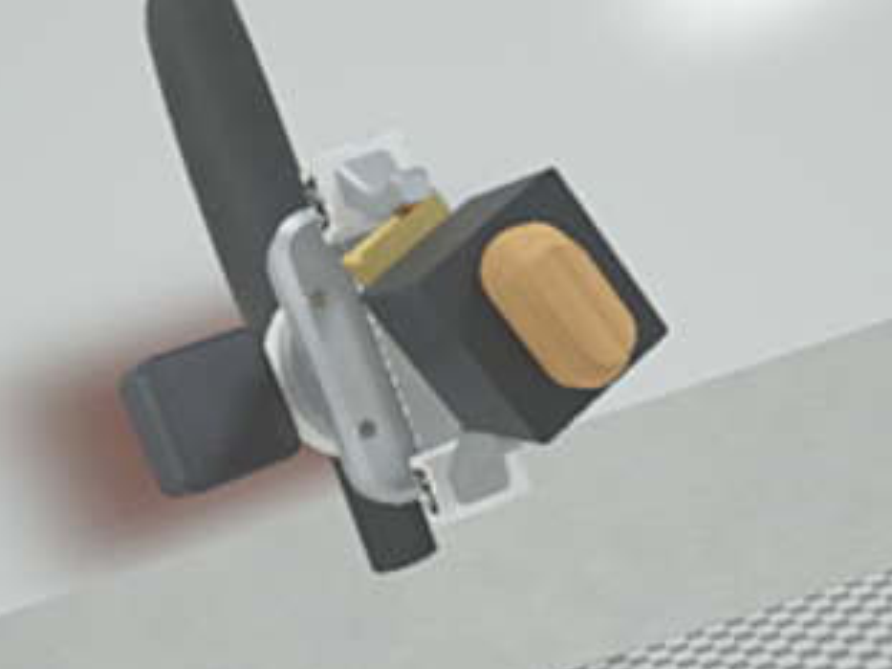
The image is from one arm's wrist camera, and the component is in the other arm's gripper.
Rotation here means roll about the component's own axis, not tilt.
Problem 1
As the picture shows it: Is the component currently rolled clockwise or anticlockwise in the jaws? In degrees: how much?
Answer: 20 deg anticlockwise
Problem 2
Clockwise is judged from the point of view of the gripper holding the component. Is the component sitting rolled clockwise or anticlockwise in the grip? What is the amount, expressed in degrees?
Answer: 20 deg clockwise
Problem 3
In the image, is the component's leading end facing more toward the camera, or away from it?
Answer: toward
